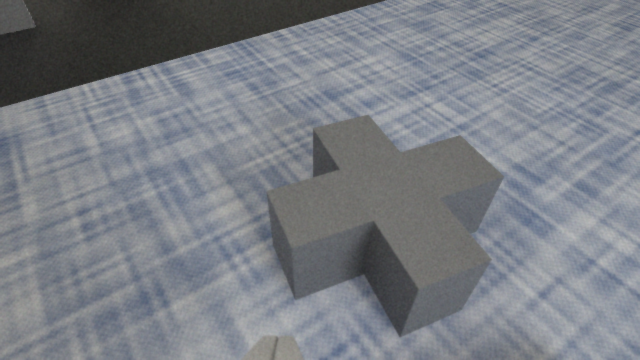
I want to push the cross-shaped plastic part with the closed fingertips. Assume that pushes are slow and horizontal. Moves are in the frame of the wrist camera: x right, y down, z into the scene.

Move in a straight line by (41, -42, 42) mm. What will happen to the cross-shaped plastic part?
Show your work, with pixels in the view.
The push goes from (278, 341) to (393, 191).
In the view, it goes mostly up.
The center of mass is at (382, 213). Projected to the push's height, it's at (384, 202).
The push's line passes through the center of mass.
Pushing up, through the center of mass, slides it with almost no turn.
Answer: It slides along with almost no turn.

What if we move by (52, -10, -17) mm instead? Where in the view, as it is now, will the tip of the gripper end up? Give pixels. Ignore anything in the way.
(484, 328)

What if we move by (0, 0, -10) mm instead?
(274, 356)

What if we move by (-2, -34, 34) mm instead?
(282, 211)

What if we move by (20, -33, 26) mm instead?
(343, 216)
